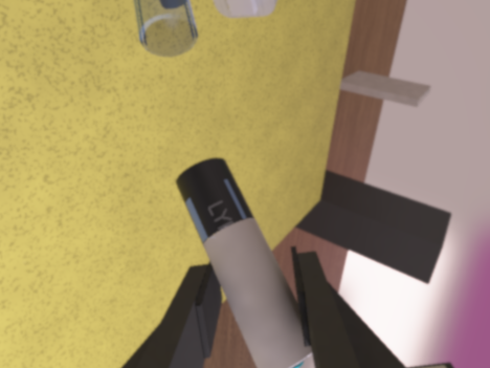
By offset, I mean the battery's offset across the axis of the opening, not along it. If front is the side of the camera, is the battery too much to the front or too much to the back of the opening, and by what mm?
Too much to the back, 1.9 mm.

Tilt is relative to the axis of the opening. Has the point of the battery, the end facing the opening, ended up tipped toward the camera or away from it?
Toward the camera

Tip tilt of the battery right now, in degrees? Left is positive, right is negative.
+12°

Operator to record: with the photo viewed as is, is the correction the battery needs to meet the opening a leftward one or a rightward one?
Leftward

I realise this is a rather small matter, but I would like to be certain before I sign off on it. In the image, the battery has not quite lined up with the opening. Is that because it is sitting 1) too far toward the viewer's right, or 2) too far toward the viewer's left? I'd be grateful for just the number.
1

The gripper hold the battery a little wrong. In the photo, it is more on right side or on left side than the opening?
Right side
